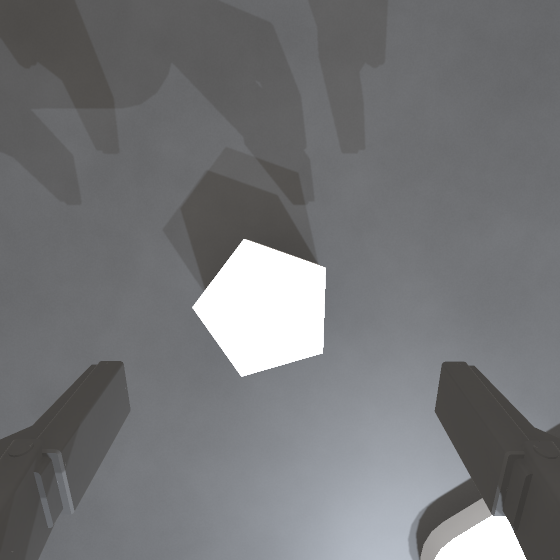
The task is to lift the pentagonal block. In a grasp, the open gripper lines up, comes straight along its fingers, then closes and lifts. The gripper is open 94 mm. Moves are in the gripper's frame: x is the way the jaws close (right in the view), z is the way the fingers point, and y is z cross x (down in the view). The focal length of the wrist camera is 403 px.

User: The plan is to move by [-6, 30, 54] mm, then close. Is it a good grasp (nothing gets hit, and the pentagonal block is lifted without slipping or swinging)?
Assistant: No
